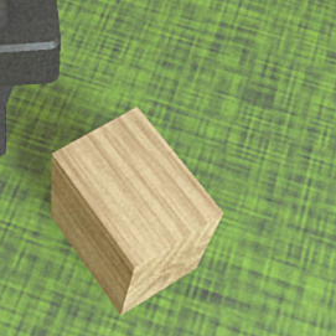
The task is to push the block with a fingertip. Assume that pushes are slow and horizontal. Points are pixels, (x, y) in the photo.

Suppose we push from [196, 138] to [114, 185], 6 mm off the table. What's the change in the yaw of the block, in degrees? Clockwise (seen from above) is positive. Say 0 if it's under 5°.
-25
